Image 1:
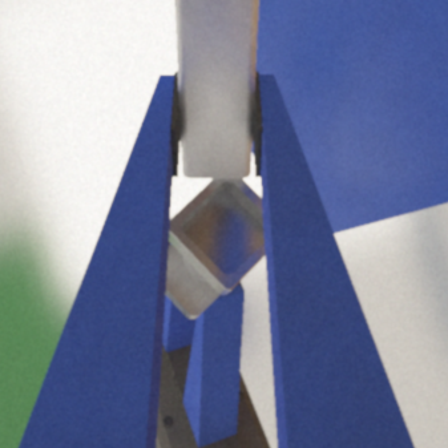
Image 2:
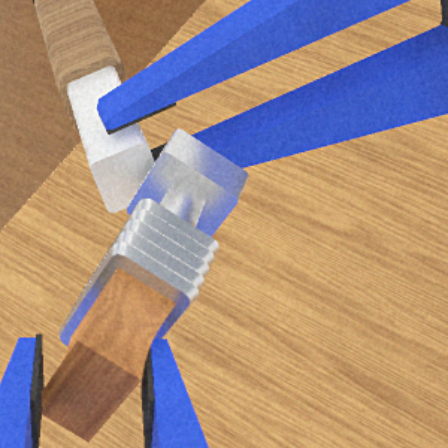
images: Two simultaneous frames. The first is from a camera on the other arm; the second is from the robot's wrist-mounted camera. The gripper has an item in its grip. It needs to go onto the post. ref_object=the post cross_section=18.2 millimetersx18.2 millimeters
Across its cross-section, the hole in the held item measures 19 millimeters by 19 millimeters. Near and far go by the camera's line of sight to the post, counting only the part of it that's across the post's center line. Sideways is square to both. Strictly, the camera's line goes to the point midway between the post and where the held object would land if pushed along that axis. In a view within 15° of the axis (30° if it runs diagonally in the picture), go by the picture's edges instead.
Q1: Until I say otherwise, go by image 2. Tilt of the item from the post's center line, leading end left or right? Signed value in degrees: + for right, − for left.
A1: +28
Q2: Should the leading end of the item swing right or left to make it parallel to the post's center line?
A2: left
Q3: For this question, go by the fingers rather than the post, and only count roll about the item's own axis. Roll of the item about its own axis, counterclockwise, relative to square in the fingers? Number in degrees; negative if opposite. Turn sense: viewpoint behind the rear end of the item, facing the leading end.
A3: -25
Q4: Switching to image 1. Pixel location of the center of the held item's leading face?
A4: (228, 226)
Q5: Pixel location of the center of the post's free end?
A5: (216, 153)
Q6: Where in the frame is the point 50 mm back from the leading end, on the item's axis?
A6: (212, 253)
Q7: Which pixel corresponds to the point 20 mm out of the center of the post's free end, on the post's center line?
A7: (216, 201)
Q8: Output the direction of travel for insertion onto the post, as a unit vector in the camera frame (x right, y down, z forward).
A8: [0.00, -0.73, -0.68]
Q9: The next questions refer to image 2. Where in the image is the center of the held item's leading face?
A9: (193, 181)
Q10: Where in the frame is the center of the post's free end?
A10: (127, 178)
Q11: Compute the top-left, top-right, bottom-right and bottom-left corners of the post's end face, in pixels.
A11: (88, 164), (147, 140), (165, 192), (109, 215)
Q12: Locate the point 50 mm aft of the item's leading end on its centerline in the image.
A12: (138, 286)
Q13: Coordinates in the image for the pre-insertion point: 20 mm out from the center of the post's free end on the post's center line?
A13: (140, 212)
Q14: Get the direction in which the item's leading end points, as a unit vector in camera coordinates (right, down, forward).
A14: [0.35, -0.66, 0.66]
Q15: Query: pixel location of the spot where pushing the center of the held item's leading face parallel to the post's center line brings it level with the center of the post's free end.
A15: (185, 165)
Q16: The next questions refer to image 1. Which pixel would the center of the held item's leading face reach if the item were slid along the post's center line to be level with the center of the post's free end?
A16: (228, 202)
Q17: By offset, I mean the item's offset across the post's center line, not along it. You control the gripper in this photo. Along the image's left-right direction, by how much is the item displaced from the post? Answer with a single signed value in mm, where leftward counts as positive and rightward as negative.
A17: -3.3 mm
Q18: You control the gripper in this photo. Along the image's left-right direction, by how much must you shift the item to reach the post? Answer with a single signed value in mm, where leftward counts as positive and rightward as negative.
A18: +3.3 mm
